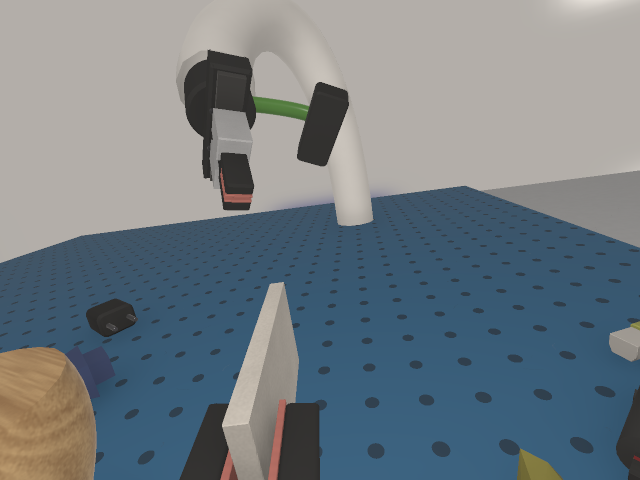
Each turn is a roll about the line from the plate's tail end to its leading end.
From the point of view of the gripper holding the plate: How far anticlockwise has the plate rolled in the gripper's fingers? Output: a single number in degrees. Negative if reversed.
8
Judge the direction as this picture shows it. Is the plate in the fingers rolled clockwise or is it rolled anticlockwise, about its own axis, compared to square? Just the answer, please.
Anticlockwise
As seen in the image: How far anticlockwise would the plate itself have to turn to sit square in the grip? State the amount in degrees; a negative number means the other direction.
-8
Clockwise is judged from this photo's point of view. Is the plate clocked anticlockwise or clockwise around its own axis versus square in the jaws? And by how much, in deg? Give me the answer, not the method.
8° anticlockwise
